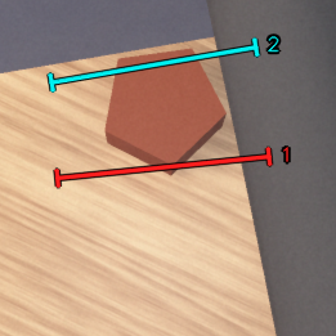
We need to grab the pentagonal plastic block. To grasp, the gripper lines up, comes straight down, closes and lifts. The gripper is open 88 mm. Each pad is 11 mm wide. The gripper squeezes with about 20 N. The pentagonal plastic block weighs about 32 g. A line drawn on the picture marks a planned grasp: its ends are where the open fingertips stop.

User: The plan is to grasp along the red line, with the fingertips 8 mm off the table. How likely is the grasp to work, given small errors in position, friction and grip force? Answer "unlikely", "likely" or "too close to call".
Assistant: unlikely
